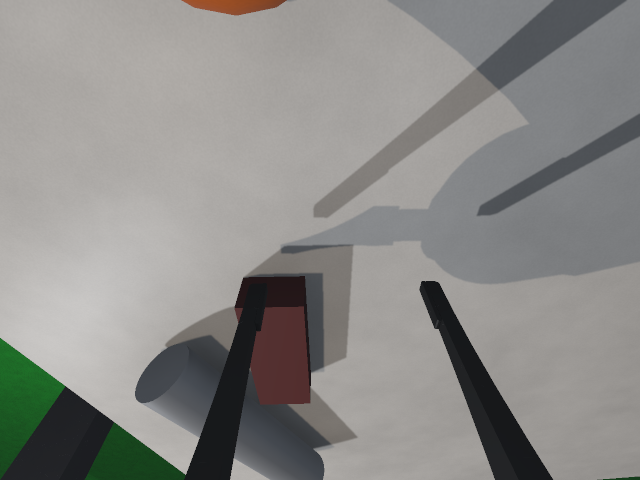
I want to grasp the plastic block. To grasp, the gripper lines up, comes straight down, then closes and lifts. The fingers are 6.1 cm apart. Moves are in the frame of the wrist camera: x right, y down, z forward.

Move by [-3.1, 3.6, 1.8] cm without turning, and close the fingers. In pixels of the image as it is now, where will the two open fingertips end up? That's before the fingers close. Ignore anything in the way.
[207, 360] and [340, 358]

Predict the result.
The fingers miss it, and close on air.
